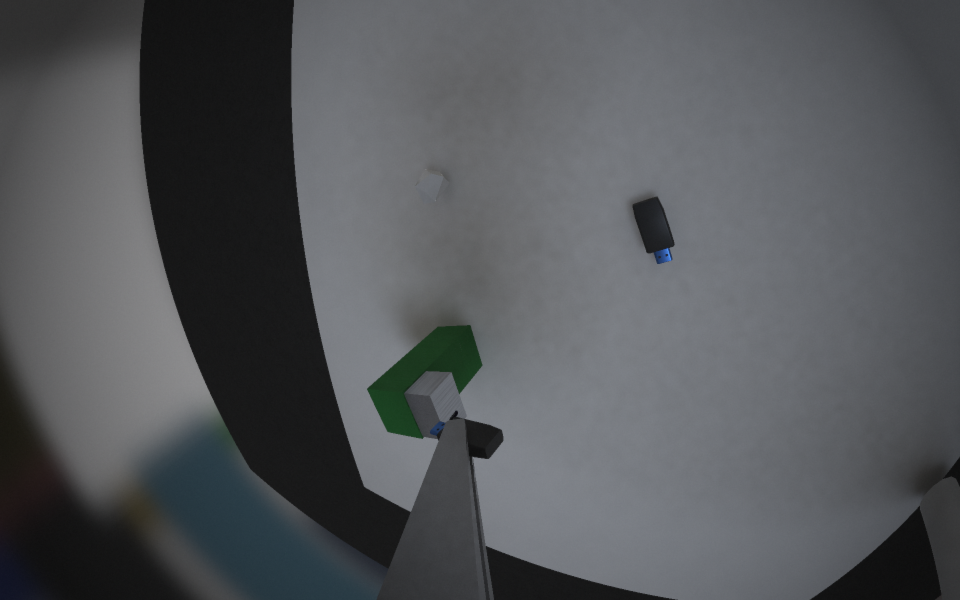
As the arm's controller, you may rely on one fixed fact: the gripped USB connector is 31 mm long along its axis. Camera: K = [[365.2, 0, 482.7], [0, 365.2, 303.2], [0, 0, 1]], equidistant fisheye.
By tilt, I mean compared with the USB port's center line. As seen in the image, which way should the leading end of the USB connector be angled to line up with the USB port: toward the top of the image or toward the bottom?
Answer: bottom

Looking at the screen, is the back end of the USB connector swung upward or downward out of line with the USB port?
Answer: downward

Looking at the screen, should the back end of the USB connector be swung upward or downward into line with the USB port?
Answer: upward

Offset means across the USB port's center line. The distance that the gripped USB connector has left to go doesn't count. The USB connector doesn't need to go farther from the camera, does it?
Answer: Yes, it does.

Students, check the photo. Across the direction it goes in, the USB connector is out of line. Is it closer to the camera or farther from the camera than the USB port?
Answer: Closer

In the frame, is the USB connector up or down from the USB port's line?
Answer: It's down from the line in the frame.

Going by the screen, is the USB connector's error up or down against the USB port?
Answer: The error is down on the screen.
